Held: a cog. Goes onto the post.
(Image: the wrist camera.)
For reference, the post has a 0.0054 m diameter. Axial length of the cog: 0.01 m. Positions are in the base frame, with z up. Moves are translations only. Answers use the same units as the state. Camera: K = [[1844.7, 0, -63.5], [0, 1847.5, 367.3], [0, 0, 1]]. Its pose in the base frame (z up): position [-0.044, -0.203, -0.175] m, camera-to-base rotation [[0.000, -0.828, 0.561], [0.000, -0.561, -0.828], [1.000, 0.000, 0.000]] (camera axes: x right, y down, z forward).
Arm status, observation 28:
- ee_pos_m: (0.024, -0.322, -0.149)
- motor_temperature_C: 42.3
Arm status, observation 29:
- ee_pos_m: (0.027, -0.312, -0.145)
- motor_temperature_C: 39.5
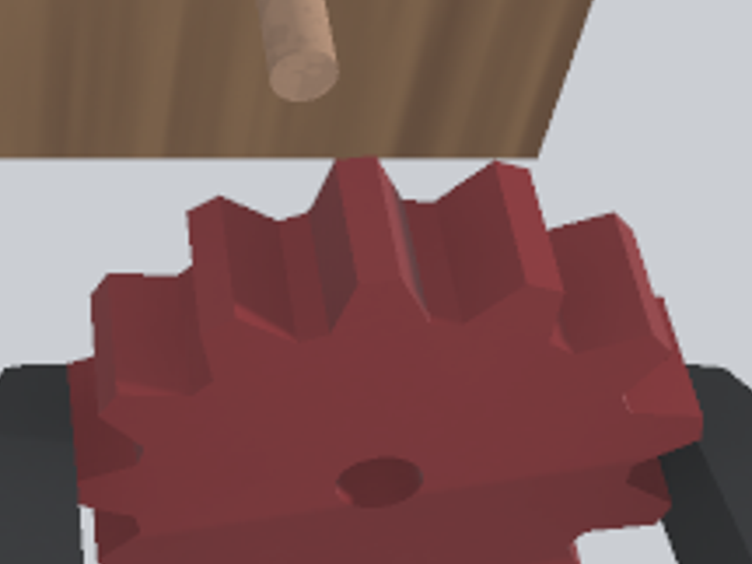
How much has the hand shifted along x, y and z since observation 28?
(0.003, 0.010, 0.004)
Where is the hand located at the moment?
(0.027, -0.312, -0.145)
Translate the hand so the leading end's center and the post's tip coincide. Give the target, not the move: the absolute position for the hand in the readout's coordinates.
(0.057, -0.315, -0.145)
